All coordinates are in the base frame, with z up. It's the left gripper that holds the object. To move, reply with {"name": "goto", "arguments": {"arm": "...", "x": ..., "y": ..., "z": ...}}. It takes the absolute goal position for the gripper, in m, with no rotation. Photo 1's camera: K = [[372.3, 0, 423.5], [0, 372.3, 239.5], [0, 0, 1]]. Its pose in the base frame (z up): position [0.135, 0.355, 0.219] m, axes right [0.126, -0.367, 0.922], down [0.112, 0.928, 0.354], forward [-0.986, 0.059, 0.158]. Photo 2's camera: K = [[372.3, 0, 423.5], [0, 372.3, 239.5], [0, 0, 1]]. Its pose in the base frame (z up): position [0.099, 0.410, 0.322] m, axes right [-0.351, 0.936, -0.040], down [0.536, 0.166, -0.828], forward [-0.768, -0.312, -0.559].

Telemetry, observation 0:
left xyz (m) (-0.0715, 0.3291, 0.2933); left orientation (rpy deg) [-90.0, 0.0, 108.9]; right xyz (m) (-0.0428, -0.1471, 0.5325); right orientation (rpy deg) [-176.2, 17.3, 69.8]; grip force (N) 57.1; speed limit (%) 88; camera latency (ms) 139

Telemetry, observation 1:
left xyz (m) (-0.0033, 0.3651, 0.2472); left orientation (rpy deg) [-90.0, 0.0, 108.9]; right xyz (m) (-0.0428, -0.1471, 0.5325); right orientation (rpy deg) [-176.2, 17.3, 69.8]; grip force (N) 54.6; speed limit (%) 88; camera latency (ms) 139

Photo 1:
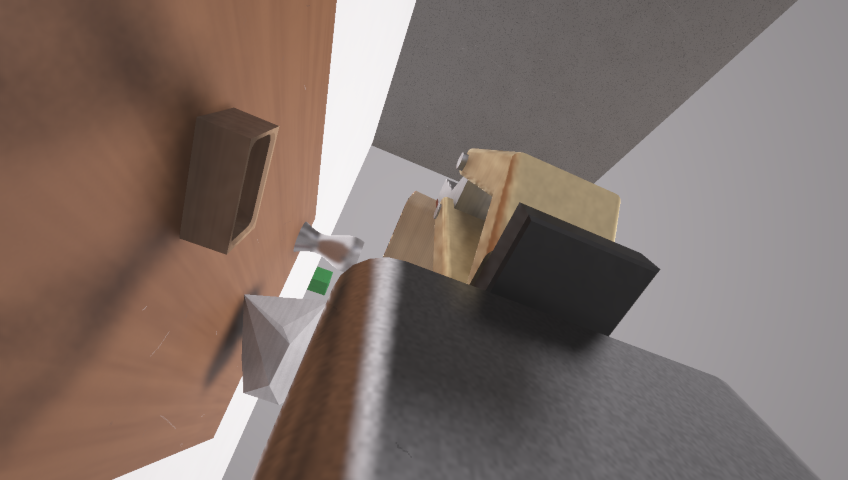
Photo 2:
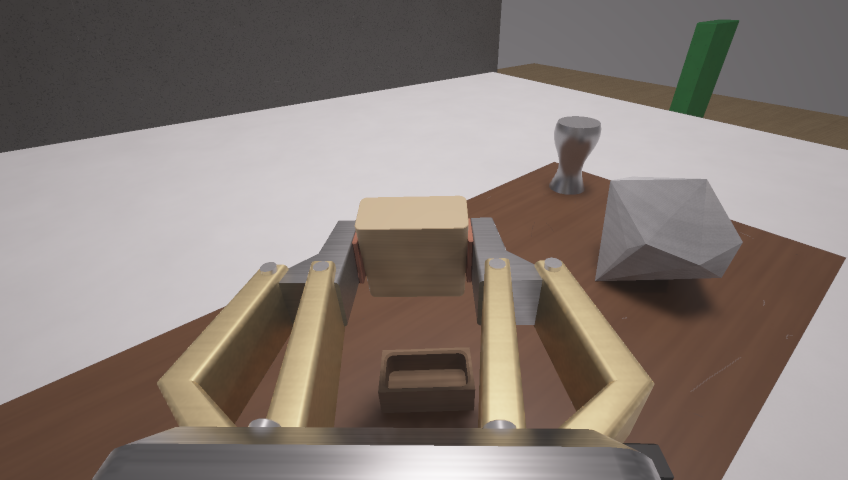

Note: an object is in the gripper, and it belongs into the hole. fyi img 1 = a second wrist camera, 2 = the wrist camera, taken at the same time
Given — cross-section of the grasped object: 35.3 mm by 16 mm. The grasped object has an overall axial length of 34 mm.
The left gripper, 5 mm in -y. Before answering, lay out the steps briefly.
Now at (-0.0033, 0.3651, 0.2472)
Move by (0.0000, -0.0050, 0.0000)
x: -0.0033 + 0.0000 = -0.0033
y: 0.3651 - 0.0050 = 0.3601
z: 0.2472 + 0.0000 = 0.2472
Final answer: {"name": "goto", "arguments": {"arm": "left", "x": -0.0033, "y": 0.3601, "z": 0.2472}}
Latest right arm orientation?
[-176.2, 17.3, 69.8]
